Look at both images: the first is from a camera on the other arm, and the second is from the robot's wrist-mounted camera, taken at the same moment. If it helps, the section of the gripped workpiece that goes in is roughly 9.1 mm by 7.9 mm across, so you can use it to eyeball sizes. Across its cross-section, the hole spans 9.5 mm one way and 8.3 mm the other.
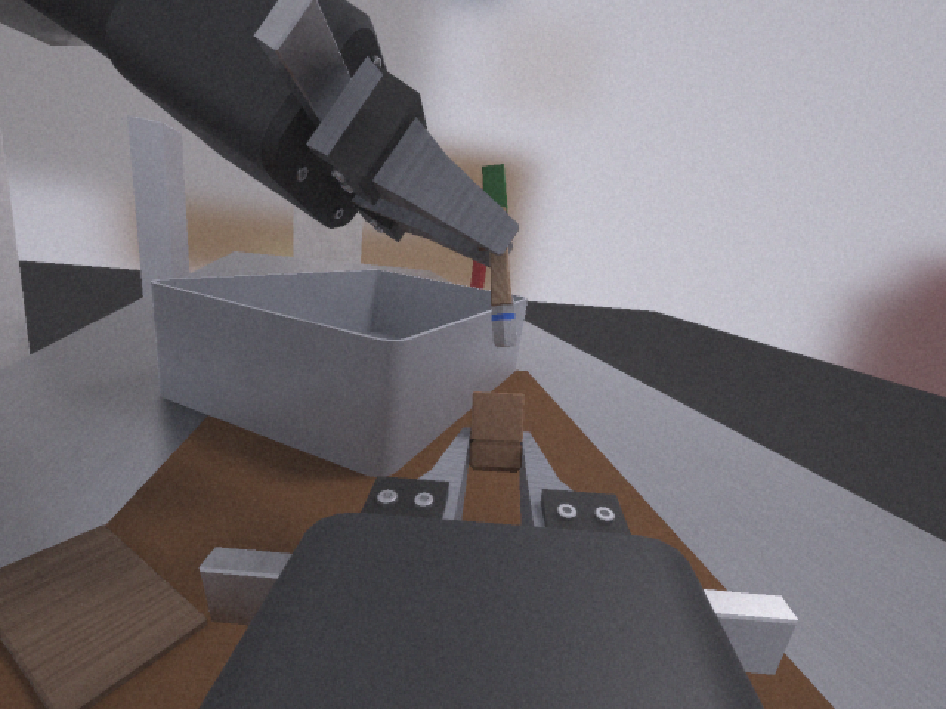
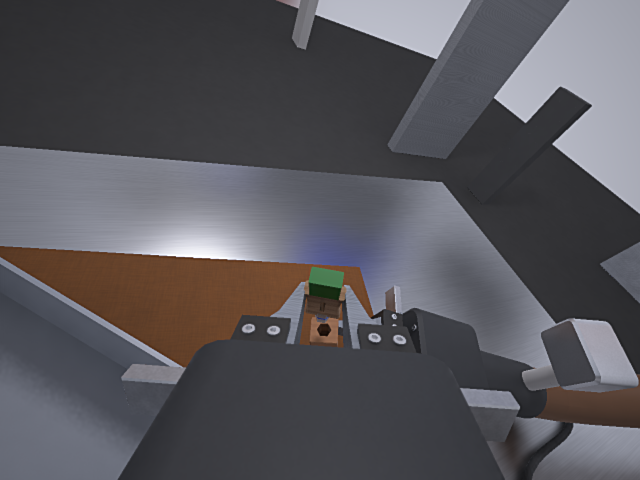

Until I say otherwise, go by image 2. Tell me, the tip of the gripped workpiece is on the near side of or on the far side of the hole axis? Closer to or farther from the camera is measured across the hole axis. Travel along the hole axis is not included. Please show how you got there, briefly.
Image 2: leading end at [322, 316], hole at [324, 329]
Image 1: leading end at [505, 346], hole at [497, 392]
Let g be the gap along the axis, d the offset away from image 2's camera, and s the offset to the right in image 2
s ≈ -0.5 mm
In image 2 it looks 7.4 mm out along the axis: 0.35 g + 0.94 d = 7.4
In image 1 it looks 15.9 mm out along the axis: 1.0 g = 15.9
Solving: g = 15.9 mm, d = 2.0 mm
So: far side
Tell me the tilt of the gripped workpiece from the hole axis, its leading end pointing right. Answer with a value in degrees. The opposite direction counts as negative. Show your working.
Leading end at [322, 316]
50 mm back along its center line: [325, 286]
If it were straight, that would be at [318, 273]
The difference has a component of 6.2 px right
At about 2.19 px/mm, that's 6.2 / 2.19 = 2.8 mm
Its rear end leans asin(2.8 / 50) = 3° that way, so its leading end points left
So: -3
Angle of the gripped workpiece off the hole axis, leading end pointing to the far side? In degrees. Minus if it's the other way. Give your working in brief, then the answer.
If it were straight, the gripped workpiece would be seen about 23° from end-on
It's seen about 16° from end-on
Its rear end leans 23 - 16 = 7° to the near side, so its leading end points to the far side
So: 7
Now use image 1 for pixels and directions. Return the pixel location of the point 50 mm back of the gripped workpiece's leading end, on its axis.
[496, 202]
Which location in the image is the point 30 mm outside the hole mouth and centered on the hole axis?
[501, 305]
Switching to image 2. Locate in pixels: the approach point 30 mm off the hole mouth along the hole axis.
[322, 310]
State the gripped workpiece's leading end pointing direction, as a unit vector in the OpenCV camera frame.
[-0.04, 0.51, 0.86]
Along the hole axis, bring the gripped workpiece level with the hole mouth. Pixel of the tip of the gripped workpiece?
[323, 326]
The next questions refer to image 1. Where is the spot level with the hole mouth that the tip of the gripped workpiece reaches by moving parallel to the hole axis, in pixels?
[503, 393]
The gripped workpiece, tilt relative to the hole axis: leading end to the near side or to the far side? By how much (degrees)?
far side, 5 degrees
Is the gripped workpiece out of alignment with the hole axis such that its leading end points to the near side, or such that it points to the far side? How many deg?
far side, 5 degrees
